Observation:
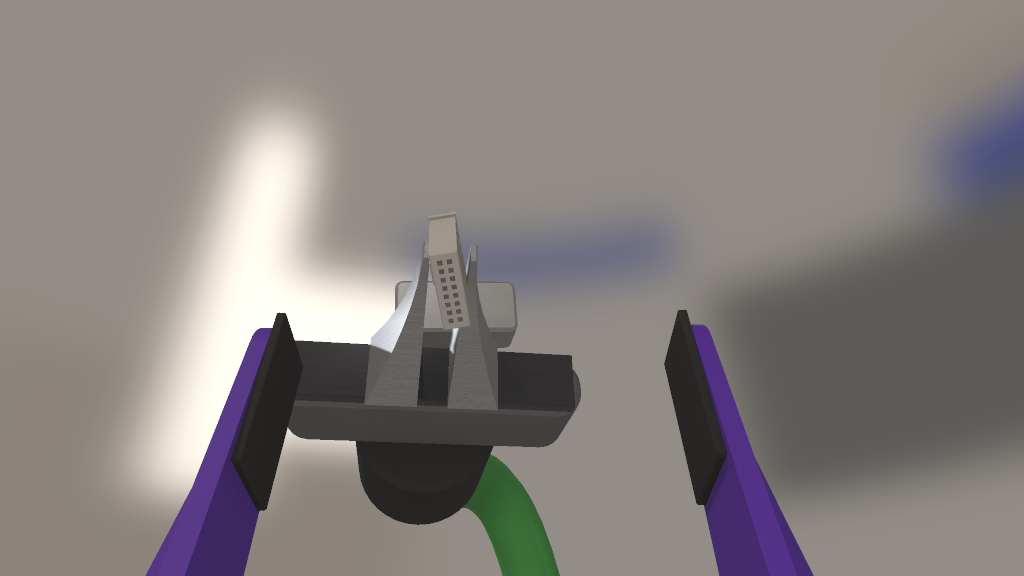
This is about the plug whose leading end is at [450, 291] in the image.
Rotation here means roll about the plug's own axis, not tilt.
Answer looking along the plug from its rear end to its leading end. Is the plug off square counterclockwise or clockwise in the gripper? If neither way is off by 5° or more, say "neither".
clockwise
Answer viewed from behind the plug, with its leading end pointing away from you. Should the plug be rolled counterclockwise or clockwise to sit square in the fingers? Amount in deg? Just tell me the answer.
counterclockwise, 14°
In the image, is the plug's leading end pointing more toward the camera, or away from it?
toward
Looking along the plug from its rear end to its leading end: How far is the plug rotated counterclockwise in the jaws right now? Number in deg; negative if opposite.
-14
